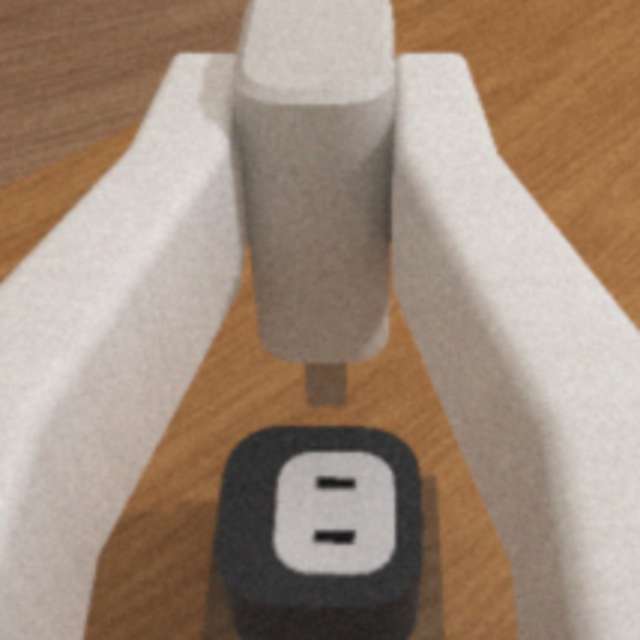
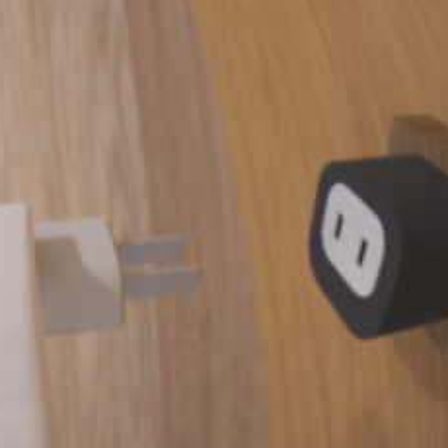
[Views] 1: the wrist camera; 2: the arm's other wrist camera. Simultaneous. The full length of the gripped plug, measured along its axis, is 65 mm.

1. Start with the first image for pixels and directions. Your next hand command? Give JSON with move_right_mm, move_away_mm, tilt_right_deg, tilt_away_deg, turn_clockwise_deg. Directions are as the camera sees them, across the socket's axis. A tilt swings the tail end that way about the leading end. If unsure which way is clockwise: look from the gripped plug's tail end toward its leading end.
{"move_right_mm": -0.1, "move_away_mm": 0.4, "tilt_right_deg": 0, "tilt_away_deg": 0, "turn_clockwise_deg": 0}
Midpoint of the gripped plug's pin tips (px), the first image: (328, 373)
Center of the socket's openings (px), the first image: (334, 509)
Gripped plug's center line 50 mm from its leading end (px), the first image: (319, 130)
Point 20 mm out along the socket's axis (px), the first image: (332, 454)
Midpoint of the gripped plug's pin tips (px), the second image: (190, 262)
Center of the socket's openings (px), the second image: (350, 239)
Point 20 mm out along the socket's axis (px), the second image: (283, 249)
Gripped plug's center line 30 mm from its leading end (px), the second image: (64, 276)
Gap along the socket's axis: 44.6 mm
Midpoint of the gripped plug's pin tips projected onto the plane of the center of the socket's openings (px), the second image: (350, 239)
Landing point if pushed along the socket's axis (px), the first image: (335, 511)
